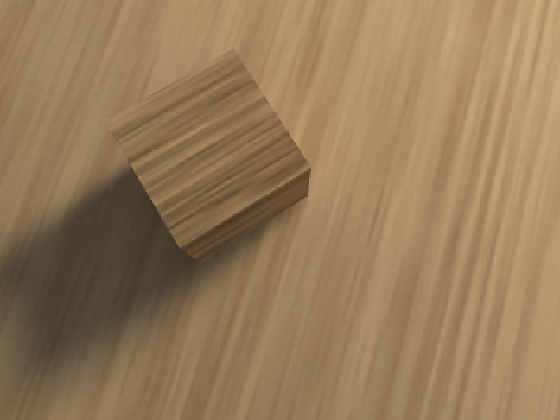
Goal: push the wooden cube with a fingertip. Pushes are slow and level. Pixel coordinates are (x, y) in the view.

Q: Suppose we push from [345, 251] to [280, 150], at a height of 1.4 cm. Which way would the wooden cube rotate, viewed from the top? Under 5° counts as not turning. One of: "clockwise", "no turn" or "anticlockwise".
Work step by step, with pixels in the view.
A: In the view, it goes mostly up.
The center of mass is at [215, 162]. Projected to the push's height, it's at [219, 170].
The push's line passes right of the center of mass.
Pushing up, right of the center of mass, turns it counterclockwise.
Answer: anticlockwise
